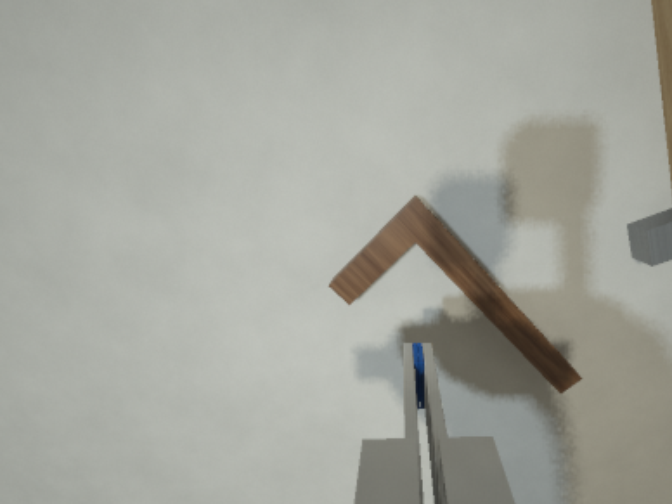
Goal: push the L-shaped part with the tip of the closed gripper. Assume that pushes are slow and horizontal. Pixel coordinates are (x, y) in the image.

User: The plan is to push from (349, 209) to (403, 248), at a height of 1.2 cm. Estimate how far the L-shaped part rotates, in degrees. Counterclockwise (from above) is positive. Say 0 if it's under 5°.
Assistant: 0
